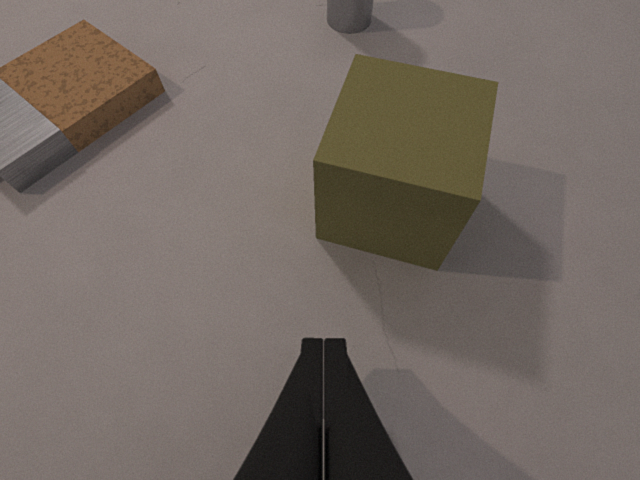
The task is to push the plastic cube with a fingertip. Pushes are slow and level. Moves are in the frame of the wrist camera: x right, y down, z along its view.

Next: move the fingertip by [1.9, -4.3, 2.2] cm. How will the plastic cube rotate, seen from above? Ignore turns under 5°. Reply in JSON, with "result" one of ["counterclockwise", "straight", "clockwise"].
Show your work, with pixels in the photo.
The push goes from [323, 367] to [382, 210].
In the photo, it goes mostly up.
The center of mass is at [398, 167]. Projected to the push's height, it's at [396, 175].
The push's line passes through the center of mass.
Pushing up, through the center of mass, slides it with almost no turn.
Answer: {"result": "straight"}
